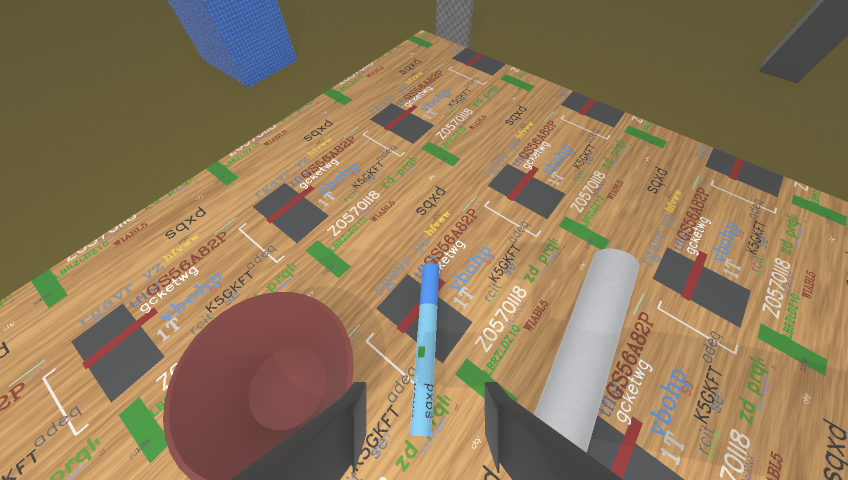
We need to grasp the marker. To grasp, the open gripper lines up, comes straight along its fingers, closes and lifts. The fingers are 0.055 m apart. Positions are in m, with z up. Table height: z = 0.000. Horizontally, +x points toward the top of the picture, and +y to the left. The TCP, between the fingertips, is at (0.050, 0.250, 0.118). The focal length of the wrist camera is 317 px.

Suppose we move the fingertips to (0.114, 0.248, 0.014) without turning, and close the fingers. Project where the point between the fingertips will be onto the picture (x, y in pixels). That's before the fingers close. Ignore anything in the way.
(427, 330)

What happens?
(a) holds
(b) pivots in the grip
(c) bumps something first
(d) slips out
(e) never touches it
a
